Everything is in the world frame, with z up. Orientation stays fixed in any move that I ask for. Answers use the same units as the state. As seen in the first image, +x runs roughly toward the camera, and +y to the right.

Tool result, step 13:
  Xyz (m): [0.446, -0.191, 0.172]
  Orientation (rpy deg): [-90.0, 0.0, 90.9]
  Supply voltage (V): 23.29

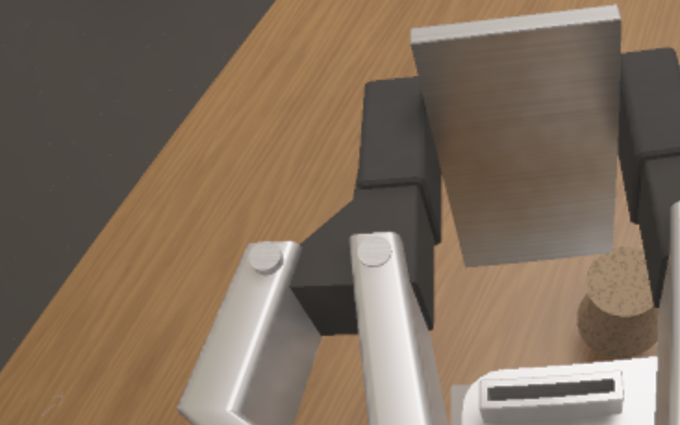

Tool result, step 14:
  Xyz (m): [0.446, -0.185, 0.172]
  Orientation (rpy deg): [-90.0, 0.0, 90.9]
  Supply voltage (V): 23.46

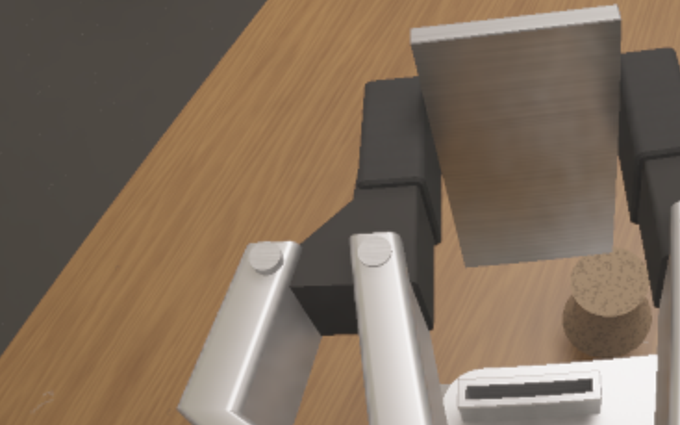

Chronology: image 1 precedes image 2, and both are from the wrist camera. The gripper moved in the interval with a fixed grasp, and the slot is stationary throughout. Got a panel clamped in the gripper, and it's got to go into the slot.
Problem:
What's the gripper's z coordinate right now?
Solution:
0.172

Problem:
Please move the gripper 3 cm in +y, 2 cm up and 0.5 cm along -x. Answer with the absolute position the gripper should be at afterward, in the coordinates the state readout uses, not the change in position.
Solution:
[0.441, -0.155, 0.192]

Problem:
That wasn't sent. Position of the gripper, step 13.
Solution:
[0.446, -0.191, 0.172]
